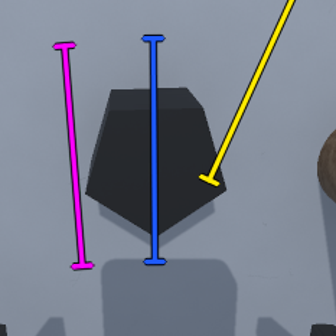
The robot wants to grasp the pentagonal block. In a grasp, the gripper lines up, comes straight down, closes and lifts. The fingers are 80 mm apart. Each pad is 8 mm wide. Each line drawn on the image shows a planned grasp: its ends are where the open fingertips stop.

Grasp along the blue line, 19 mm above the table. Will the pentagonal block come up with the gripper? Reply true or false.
true
